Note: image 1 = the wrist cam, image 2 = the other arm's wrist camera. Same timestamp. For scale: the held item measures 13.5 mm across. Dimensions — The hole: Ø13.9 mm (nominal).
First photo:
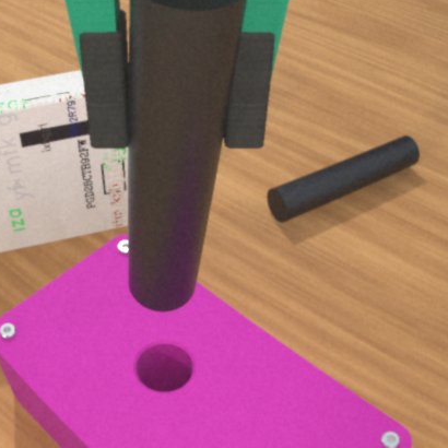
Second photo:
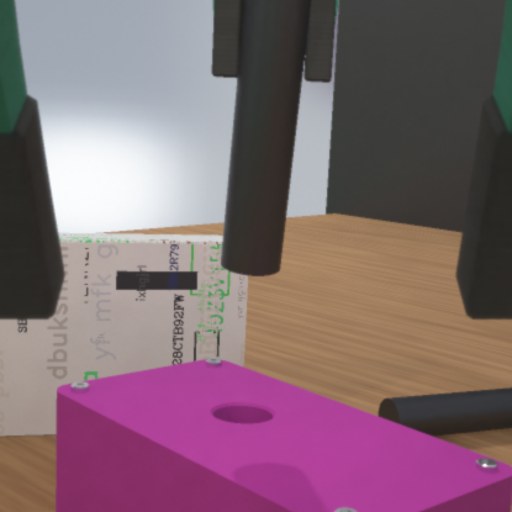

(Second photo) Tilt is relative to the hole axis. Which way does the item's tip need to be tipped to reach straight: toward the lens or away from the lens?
Toward the lens, by 9°.
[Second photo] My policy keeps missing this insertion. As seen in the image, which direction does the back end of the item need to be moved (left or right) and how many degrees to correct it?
Left, 3 degrees
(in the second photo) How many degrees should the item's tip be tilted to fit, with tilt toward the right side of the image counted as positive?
3°
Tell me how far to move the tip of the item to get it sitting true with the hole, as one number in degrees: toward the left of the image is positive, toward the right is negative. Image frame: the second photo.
-3°
